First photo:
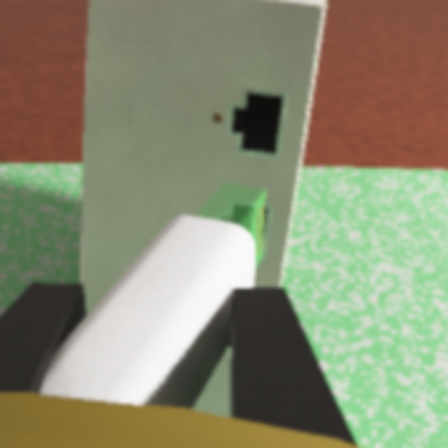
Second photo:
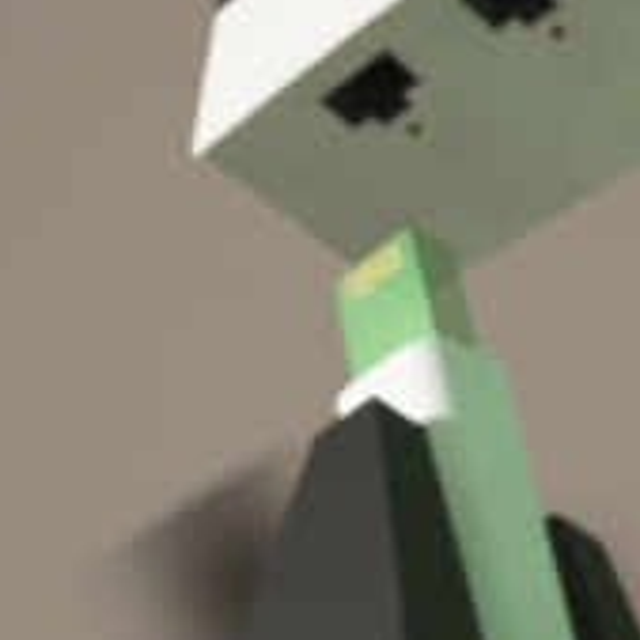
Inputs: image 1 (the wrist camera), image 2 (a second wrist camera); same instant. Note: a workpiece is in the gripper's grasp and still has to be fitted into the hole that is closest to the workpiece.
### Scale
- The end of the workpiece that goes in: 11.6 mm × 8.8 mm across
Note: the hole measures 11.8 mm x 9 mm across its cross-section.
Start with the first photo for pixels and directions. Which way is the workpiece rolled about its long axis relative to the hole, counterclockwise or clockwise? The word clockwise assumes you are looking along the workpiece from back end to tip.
counterclockwise
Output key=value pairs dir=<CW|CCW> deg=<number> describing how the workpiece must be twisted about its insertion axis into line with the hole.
dir=CW deg=4.9
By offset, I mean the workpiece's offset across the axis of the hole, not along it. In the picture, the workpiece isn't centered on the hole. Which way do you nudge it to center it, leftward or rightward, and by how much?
Rightward, 0.8 mm
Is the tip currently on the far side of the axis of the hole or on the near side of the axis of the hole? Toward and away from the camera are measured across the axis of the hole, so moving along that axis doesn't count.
far side
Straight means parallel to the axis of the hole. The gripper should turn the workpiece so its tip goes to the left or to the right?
So the tip goes to the left.
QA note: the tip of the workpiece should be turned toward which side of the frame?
Left
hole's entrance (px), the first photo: x=261, y=123
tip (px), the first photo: x=243, y=219
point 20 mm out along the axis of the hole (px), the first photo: x=256, y=167
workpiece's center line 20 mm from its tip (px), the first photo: x=197, y=284
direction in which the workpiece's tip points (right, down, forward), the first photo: [0.32, -0.46, 0.83]
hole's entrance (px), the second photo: x=369, y=90
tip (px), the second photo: x=393, y=263
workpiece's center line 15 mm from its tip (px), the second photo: x=419, y=381
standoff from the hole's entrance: 33.0 mm
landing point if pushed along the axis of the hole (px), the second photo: x=392, y=81
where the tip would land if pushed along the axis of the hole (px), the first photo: x=255, y=138
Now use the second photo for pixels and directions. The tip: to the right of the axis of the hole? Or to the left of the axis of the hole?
right
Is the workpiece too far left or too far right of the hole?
right
